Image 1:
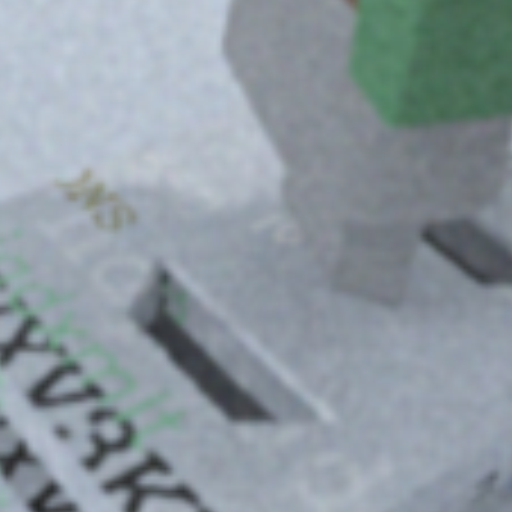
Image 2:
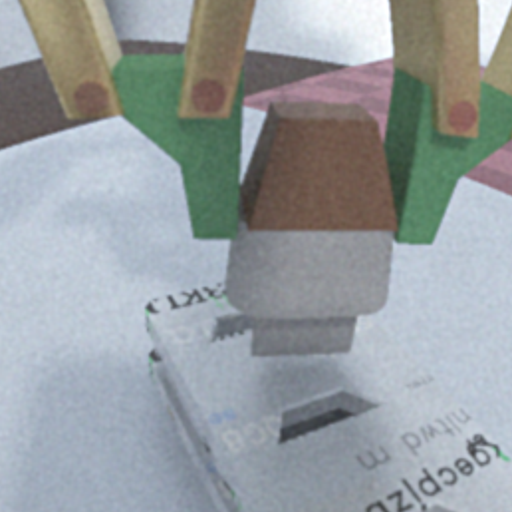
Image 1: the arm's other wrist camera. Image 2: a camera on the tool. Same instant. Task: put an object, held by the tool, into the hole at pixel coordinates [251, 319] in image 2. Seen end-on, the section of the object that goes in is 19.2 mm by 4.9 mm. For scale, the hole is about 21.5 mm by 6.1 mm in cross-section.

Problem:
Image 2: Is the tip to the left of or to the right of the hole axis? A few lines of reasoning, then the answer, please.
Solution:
Tip at (298, 347), hole at (251, 319)
Gap along the axis ≈ 3.0 mm
Pushed straight in, it lands at (297, 359)
Its miss has a component of 49.7 px to the right
Scale that way ≈ 4.91 px/mm
Offset = 49.7 / 4.91 = 10.1 mm
Answer: right

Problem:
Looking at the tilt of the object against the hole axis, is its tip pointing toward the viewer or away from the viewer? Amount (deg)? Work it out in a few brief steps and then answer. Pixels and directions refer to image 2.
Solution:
Tip at (298, 347)
30 mm back along its center line: (315, 202)
If it were straight, that would be at (318, 201)
The difference has a component of 0.9 px toward the viewer
At about 2.57 px/mm, that's 0.9 / 2.57 = 0.4 mm
Its rear end leans asin(0.4 / 30) = 1° that way, so its tip points away from the viewer
Answer: away, 1°

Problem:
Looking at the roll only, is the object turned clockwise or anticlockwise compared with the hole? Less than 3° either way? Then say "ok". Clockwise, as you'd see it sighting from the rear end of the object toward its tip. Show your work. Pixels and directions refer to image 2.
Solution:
Across its tip, its midline runs from (253, 348) to (343, 345)
Matched to the hole, that would run from (258, 360) to (336, 334)
So it's rolled about 21° clockwise
Answer: clockwise

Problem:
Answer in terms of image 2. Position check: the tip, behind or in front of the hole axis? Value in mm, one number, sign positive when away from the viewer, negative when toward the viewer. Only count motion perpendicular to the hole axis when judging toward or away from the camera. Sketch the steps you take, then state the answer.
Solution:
Image 2: tip at (298, 347), hole at (251, 319)
Image 1: tip at (330, 238), hole at (212, 349)
Let g be the gap along the axis, d the offset away from image 2's camera, and s the offset to the right in image 2
s ≈ 10.1 mm
In image 2 it looks -4.4 mm out along the axis: 0.8 g + 0.6 d - 0.03 s = -4.4
In image 1 it looks 8.8 mm across the axis (right is positive): -0.98 d - 0.18 s = 8.8
Solving: g = 3.0 mm, d = -10.8 mm
Answer: -10.8
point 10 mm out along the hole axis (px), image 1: (224, 253)
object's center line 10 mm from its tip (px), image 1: (349, 143)
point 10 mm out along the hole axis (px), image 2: (254, 279)
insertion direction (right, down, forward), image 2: [0.03, 0.80, 0.60]
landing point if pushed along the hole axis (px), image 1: (324, 265)

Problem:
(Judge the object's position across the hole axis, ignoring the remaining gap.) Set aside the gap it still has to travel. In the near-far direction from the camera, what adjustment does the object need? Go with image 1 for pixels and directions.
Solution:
Move it nearer the camera.

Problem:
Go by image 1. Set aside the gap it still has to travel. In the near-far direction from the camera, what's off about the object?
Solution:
It's too far from the camera.
